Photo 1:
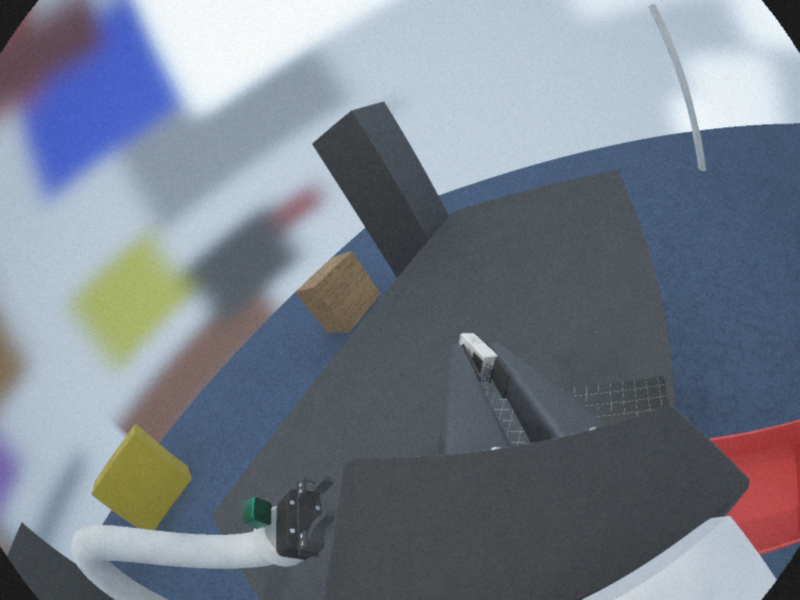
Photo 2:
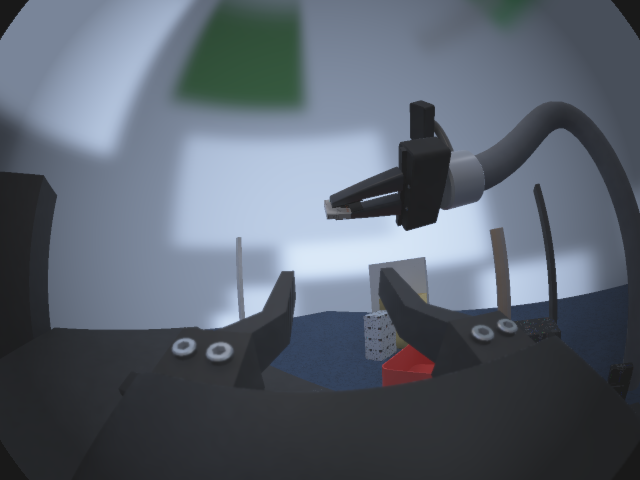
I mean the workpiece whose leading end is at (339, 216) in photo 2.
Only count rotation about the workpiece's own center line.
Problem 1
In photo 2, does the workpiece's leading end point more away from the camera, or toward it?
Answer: Toward
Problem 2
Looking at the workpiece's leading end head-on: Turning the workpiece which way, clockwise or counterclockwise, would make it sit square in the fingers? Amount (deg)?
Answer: Counterclockwise, 14 deg
